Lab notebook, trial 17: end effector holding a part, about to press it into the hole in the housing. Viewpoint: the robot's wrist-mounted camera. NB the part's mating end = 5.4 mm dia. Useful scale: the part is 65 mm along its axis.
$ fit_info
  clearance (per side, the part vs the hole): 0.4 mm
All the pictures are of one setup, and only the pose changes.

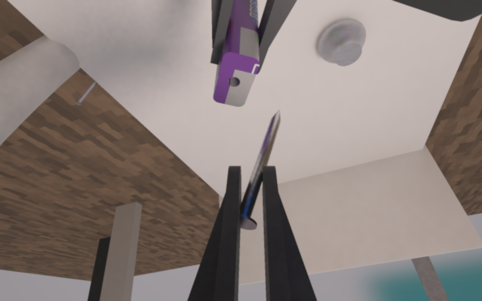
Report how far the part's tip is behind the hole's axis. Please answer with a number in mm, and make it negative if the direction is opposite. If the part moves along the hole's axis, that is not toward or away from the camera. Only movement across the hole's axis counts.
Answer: 12.6
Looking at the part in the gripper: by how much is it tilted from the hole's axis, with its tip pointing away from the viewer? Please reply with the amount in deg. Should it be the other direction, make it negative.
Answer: 1
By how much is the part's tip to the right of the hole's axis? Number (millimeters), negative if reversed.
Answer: 23.4
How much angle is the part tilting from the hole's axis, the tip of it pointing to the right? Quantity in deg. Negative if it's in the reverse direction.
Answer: 16
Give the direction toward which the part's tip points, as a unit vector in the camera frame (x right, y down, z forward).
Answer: [0.31, -0.76, 0.58]

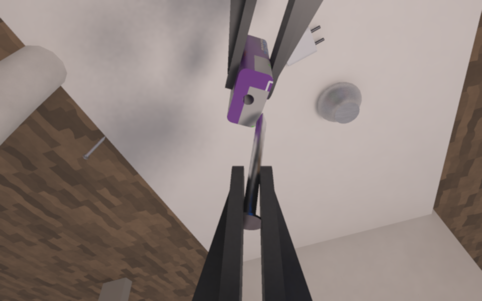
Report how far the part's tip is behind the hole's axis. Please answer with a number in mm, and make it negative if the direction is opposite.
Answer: 6.9
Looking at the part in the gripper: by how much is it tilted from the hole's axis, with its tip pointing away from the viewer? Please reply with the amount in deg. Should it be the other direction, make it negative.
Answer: -10
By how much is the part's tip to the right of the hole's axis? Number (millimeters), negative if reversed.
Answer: 7.6
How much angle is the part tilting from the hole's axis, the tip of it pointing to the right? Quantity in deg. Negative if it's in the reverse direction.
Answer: 7
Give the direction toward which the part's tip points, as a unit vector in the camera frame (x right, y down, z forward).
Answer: [0.14, -0.73, 0.67]

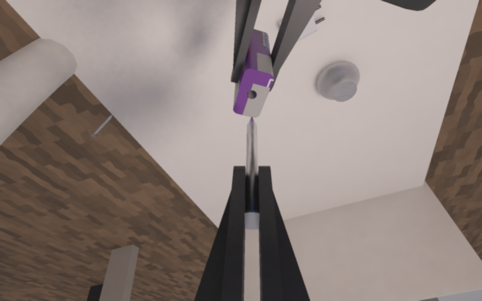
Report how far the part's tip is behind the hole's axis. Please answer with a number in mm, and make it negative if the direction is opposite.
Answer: 0.0
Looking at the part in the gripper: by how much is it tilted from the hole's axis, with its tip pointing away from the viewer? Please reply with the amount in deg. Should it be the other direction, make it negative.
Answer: 0
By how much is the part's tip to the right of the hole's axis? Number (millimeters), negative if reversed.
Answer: 0.0
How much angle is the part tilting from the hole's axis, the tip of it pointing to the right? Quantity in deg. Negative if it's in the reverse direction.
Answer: 0
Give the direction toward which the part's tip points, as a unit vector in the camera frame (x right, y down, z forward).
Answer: [0.03, -0.69, 0.73]

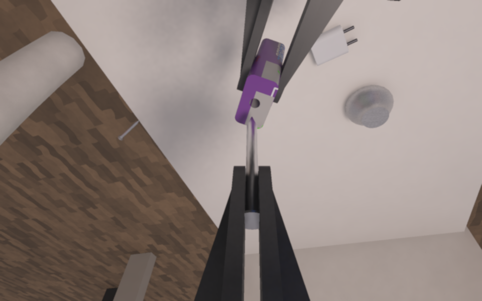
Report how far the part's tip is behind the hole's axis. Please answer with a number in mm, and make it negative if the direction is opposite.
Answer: 2.9
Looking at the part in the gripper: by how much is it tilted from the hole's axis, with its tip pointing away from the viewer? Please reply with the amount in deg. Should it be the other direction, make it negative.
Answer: -2
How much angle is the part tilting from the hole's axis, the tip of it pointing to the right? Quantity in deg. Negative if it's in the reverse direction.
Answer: -10
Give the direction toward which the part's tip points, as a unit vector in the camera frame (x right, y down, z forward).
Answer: [0.03, -0.69, 0.73]

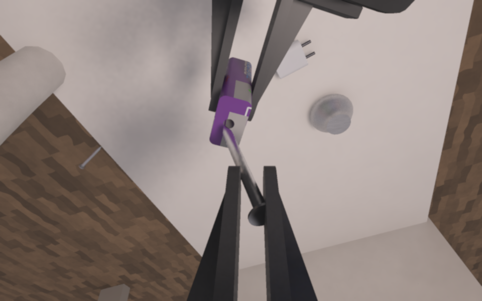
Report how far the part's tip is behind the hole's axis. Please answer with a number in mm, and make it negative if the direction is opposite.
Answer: 0.5
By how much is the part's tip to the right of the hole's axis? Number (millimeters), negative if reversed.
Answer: -2.5
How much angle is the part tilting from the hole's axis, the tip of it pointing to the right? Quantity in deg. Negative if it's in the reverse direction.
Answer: -18
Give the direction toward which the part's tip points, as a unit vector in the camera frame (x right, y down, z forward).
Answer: [-0.27, -0.58, 0.77]

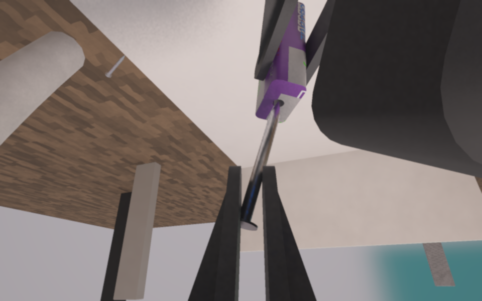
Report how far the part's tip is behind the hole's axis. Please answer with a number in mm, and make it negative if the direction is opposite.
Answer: -3.3
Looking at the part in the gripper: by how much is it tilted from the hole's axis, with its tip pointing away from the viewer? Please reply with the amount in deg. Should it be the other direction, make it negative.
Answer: 1
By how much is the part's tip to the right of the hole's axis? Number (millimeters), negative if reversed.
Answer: 0.1
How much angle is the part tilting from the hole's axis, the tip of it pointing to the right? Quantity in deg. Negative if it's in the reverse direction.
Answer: 10
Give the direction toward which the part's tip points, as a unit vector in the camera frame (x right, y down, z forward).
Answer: [0.28, -0.84, 0.47]

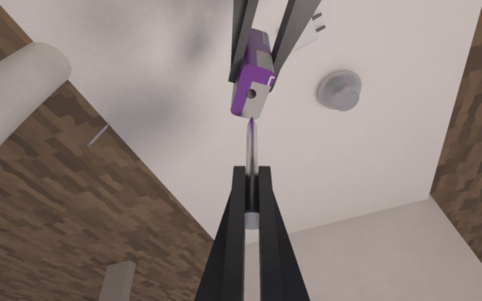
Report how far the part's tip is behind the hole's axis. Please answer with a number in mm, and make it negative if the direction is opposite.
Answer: 8.1
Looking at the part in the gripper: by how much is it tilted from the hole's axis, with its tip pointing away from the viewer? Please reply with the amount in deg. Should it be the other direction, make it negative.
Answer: -3
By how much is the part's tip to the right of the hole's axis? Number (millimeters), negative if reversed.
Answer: 0.6
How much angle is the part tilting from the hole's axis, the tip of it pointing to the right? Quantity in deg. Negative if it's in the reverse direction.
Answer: 0
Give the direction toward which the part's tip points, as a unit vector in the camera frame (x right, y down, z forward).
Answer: [0.03, -0.69, 0.73]

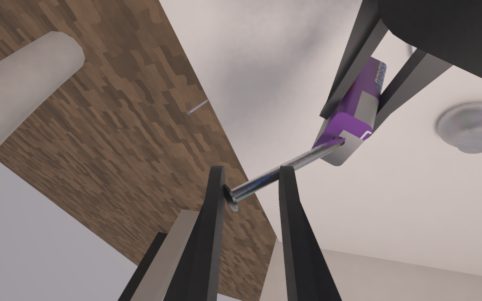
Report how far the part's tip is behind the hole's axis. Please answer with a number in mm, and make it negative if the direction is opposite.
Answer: -3.0
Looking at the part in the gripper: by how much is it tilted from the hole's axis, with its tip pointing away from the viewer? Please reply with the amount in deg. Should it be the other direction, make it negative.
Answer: -2
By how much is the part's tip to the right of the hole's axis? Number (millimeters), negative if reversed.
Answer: 2.6
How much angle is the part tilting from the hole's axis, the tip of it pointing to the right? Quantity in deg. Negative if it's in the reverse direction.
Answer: 33
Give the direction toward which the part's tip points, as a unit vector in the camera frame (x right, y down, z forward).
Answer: [0.86, -0.39, 0.34]
